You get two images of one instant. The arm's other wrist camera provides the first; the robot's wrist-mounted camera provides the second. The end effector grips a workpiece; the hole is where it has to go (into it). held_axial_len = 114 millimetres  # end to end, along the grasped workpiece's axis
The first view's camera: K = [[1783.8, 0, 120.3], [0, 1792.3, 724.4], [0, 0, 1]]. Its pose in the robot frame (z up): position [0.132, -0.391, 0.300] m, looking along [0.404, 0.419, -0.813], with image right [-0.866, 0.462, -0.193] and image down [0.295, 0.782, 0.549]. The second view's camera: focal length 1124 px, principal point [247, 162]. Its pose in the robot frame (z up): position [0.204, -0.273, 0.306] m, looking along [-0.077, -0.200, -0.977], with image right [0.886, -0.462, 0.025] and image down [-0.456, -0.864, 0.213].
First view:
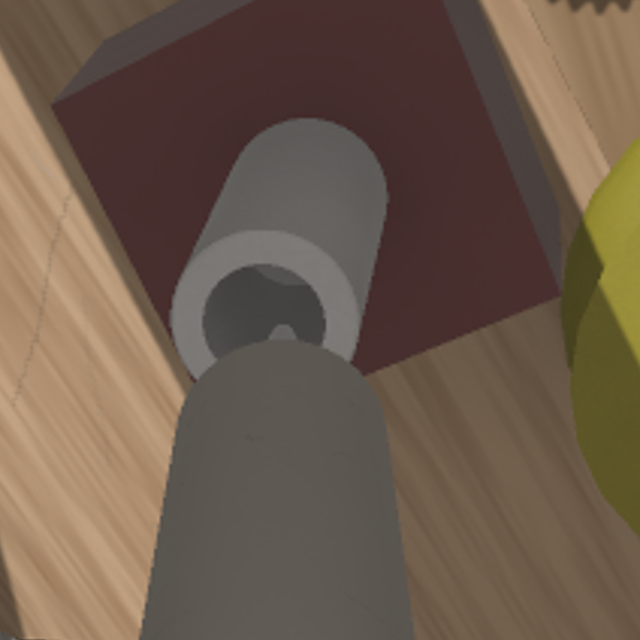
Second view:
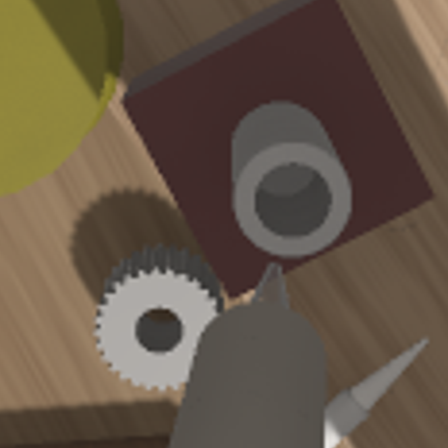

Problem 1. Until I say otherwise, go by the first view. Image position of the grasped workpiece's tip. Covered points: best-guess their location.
[282, 334]
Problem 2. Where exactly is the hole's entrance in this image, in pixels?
[263, 324]
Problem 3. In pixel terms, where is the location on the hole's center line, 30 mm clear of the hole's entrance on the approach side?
[229, 424]
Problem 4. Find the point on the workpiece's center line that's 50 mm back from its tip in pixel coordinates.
[279, 498]
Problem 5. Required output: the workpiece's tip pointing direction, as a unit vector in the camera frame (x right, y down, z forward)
[0.09, -0.48, 0.88]
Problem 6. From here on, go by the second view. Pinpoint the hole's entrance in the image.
[293, 200]
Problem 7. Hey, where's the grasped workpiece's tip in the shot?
[274, 268]
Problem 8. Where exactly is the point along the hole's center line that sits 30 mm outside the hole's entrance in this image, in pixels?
[304, 243]
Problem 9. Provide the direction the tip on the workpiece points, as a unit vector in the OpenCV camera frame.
[0.08, -0.30, 0.95]
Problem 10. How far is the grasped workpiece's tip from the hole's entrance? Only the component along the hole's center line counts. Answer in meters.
0.0211 m
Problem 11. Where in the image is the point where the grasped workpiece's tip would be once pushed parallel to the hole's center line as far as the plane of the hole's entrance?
[269, 236]
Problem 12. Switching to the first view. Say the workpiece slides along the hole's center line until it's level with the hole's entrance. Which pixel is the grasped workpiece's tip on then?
[303, 269]
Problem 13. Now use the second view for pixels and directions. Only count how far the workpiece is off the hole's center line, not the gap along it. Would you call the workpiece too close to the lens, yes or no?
No
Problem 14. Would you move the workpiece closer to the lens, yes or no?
Yes
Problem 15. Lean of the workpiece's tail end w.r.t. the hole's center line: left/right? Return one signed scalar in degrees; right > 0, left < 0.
-7
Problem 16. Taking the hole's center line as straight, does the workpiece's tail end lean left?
yes
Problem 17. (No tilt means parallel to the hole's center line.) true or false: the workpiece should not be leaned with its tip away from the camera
false
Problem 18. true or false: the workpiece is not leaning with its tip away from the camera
true
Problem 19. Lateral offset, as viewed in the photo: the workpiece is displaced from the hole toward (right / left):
Left
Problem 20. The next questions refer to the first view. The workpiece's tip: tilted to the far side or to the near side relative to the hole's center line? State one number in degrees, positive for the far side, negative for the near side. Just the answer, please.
7
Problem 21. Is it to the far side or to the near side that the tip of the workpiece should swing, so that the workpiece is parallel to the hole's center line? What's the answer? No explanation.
near side
